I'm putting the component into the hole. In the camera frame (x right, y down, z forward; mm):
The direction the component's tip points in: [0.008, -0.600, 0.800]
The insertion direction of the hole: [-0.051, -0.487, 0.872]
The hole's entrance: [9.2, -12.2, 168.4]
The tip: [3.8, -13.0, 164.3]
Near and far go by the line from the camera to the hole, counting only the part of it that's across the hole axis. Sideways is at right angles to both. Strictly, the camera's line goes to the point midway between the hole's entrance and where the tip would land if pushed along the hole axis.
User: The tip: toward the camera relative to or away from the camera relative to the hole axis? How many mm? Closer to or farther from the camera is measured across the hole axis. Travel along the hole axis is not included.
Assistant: 4 mm toward

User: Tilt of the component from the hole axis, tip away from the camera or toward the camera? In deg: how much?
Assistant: 7° toward

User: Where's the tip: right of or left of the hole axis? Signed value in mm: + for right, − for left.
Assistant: -5

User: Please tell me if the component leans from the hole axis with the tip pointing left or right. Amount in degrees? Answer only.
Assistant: 5° right
